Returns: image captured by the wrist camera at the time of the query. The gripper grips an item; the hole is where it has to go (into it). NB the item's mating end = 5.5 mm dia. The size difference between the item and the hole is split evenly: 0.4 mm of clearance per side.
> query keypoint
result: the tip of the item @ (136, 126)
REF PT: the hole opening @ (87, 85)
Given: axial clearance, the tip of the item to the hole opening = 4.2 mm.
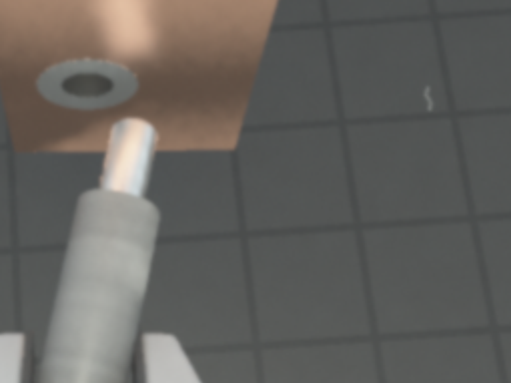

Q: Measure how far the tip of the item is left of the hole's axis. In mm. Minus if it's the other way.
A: -5.8

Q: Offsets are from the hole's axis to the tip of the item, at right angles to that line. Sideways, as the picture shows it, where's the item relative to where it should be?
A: Too far right

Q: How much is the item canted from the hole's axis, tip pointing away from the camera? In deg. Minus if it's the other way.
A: 3

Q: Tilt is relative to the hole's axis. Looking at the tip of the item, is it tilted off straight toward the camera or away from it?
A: Away

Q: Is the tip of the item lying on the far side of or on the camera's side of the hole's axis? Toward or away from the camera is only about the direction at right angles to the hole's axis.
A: Far side

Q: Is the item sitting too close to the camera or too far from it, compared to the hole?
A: Too far
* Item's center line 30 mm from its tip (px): (85, 363)
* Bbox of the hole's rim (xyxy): [61, 72, 113, 97]
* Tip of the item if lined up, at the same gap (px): (87, 117)
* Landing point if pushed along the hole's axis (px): (135, 95)
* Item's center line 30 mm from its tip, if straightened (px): (140, 372)
